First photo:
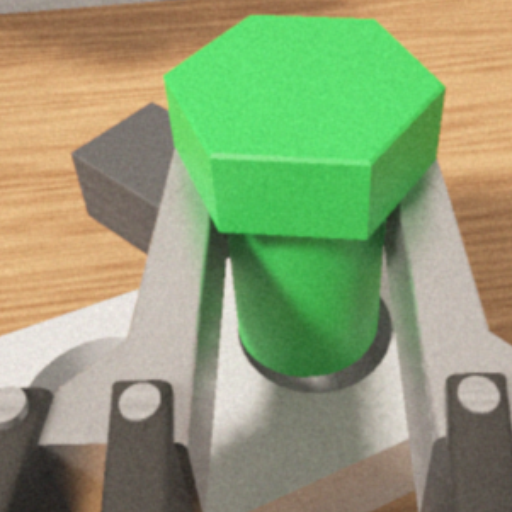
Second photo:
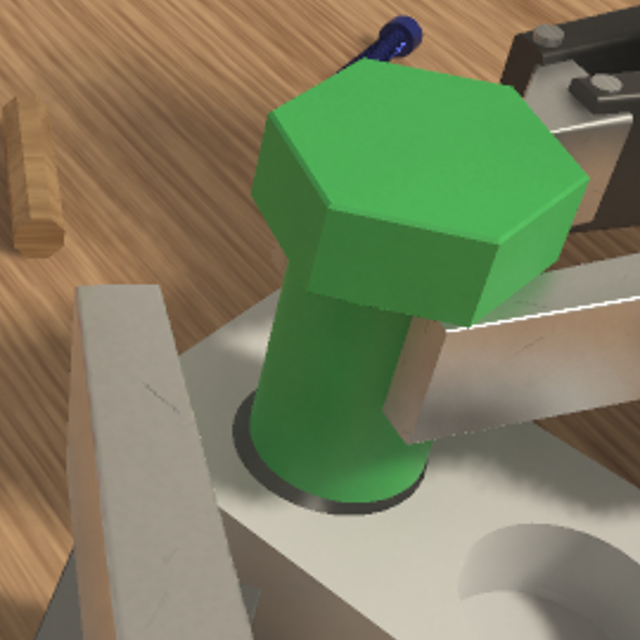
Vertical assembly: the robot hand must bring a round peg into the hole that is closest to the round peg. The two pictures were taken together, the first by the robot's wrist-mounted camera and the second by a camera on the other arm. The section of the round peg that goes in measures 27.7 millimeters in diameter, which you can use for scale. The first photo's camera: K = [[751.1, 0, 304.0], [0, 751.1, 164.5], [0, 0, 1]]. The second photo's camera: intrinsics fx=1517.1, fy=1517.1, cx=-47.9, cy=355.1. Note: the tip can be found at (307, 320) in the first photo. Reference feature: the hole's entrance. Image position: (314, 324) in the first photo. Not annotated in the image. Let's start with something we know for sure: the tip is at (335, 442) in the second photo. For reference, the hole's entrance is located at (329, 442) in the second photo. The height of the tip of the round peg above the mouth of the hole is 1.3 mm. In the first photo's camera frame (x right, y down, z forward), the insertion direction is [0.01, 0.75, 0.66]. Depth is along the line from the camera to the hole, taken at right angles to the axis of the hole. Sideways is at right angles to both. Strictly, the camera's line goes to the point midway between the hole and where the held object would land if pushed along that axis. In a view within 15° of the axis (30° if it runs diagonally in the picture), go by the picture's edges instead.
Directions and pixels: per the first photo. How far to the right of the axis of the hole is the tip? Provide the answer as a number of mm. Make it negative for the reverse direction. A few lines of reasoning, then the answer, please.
Tip at (307, 320), hole at (314, 324)
Gap along the axis ≈ 1.3 mm
Pushed straight in, it lands at (307, 325)
Its miss has a component of 7.2 px to the left
Scale that way ≈ 5.01 px/mm
Offset = 7.2 / 5.01 = 1.4 mm
Final answer: -1.4
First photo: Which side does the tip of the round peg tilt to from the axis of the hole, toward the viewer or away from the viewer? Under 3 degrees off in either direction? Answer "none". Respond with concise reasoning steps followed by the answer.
If it were straight, the round peg would be seen about 37° from end-on
It's seen about 37° from end-on
Its top leans 37 - 37 = 0°
Final answer: none
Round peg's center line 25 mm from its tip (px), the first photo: (305, 233)
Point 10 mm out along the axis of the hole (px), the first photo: (314, 292)
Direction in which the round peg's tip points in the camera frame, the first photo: [0.02, 0.75, 0.66]
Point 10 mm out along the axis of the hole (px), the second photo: (342, 398)
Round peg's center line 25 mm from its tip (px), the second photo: (370, 326)
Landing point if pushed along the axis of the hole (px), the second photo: (333, 448)
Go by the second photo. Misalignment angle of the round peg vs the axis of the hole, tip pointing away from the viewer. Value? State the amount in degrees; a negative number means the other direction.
0
